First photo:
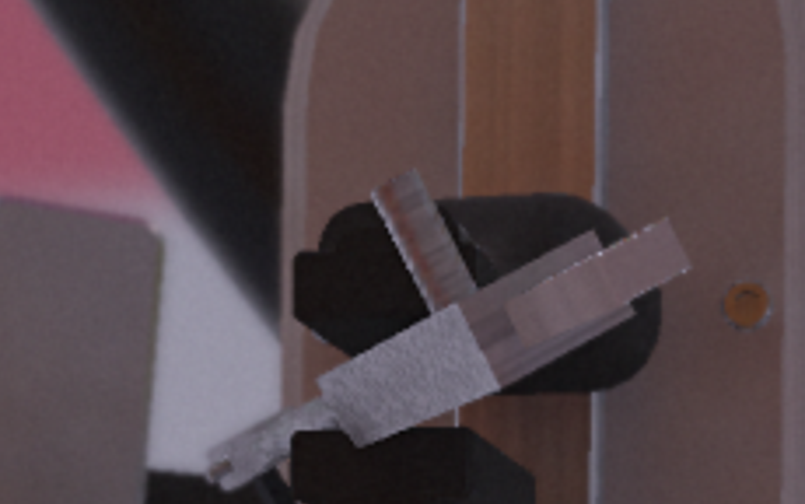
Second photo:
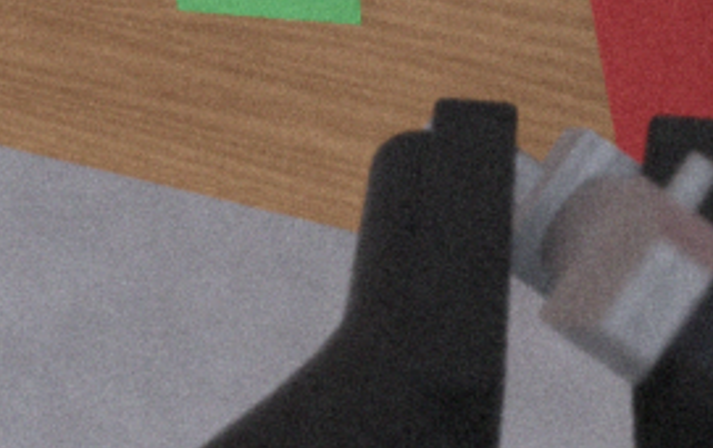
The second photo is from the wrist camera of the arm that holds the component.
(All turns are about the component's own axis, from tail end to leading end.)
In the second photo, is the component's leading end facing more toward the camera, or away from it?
Away
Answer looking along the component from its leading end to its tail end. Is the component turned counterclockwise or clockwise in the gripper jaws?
Counterclockwise
